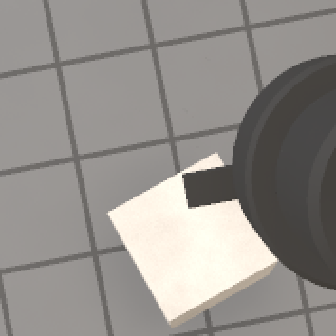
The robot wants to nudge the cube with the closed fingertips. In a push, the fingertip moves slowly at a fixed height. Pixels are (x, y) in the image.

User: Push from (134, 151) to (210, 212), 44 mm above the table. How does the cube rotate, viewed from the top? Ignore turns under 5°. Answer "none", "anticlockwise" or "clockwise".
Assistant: clockwise
